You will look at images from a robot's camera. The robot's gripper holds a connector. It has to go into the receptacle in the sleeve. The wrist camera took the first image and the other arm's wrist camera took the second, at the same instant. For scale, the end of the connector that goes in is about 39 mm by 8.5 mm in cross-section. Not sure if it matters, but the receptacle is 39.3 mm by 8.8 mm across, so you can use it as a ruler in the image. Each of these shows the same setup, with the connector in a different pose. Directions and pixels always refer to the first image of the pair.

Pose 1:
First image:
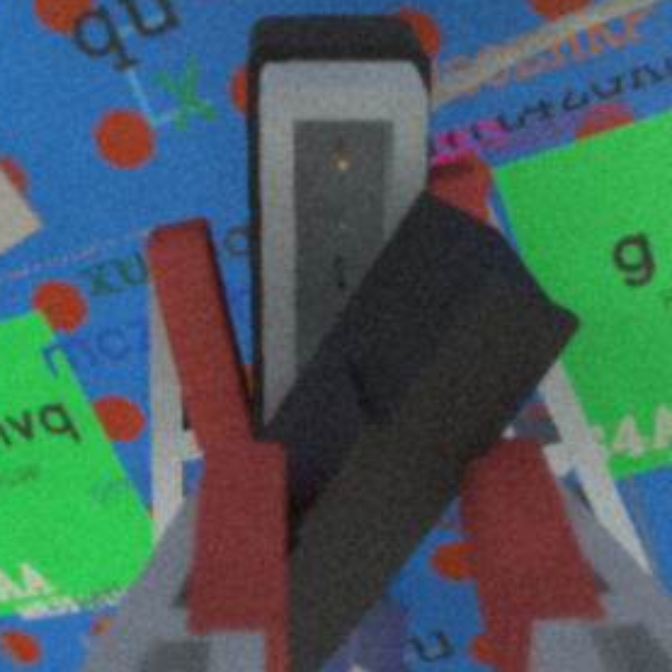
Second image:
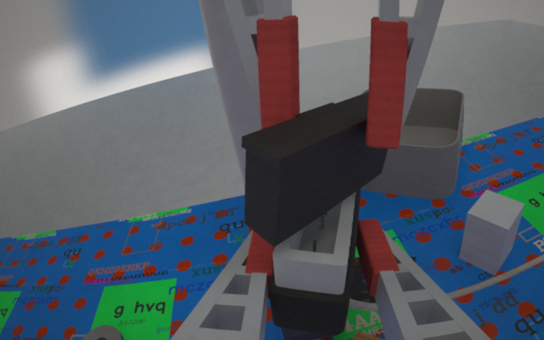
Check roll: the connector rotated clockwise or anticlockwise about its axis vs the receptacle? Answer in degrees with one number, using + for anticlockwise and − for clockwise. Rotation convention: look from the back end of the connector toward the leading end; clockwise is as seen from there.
-31.3
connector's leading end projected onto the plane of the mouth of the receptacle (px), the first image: (343, 366)

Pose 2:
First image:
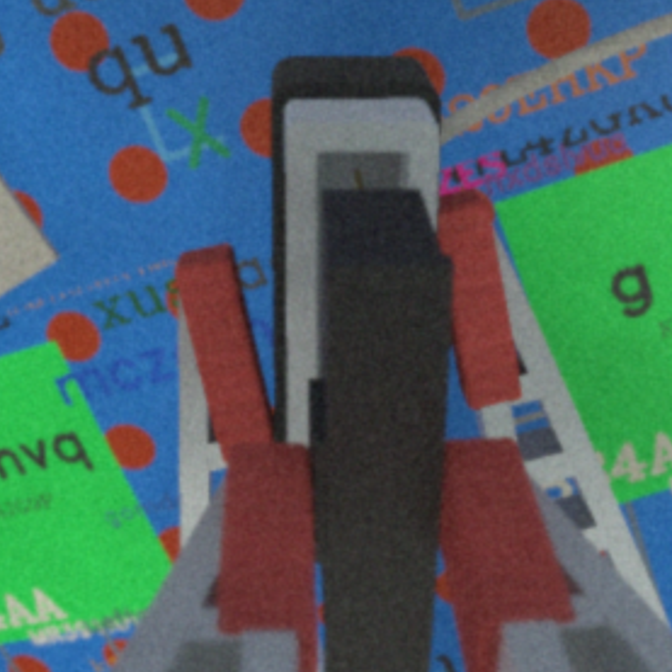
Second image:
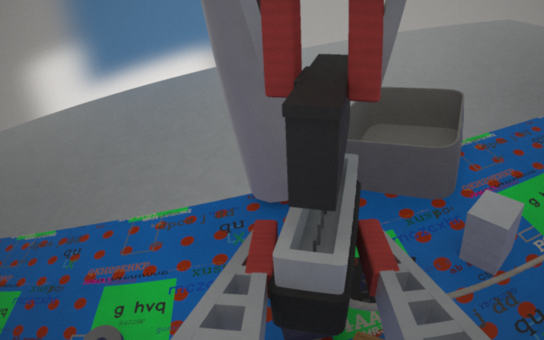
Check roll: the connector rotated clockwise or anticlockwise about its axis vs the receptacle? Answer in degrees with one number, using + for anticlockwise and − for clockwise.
0.0
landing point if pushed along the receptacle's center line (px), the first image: (359, 339)

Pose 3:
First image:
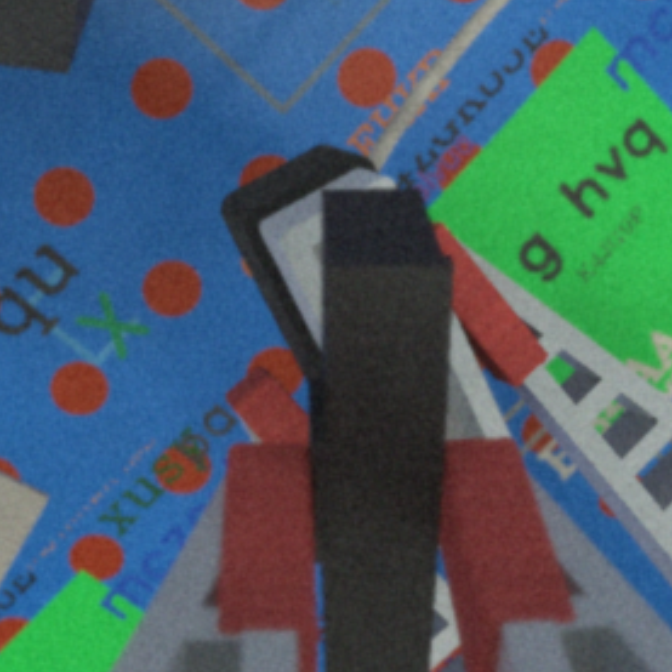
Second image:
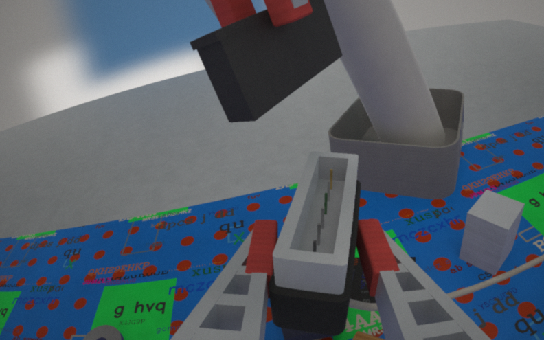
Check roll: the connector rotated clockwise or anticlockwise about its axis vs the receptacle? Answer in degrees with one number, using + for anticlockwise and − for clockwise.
-24.5
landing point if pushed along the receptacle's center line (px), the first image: (295, 325)

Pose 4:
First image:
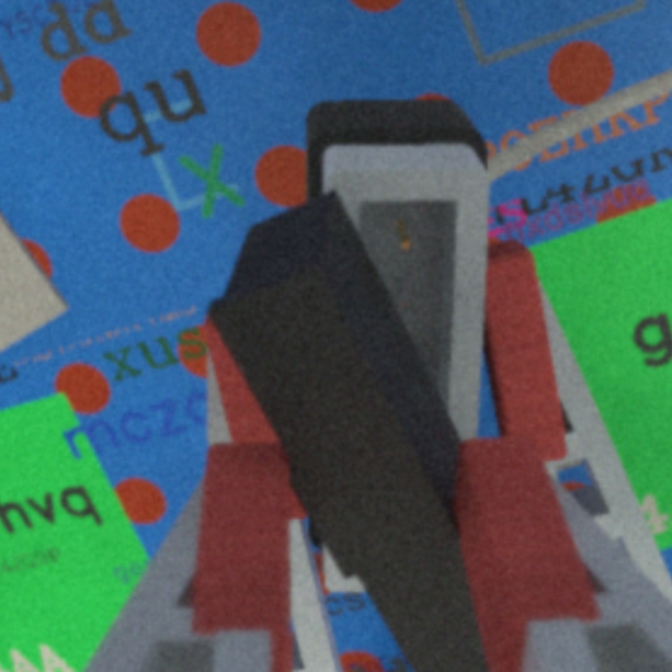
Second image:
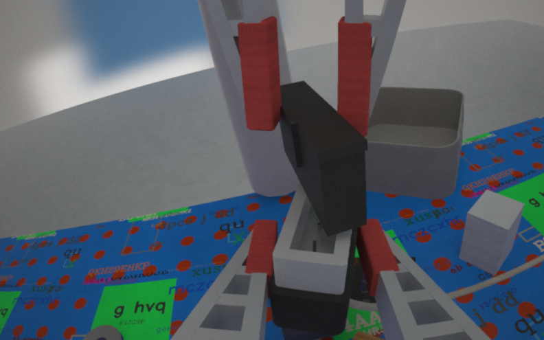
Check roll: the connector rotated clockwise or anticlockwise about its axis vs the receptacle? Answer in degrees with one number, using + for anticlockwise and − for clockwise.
26.0
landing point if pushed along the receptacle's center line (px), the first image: (383, 376)
